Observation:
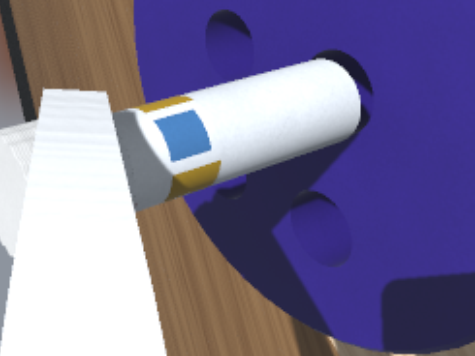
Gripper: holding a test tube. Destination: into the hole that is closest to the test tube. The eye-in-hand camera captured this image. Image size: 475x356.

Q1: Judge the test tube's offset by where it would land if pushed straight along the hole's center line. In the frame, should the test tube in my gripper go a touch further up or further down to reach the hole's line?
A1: up
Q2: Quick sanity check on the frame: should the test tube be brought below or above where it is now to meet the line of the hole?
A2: Above
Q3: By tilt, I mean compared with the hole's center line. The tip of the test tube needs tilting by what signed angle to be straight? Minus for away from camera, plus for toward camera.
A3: +2°
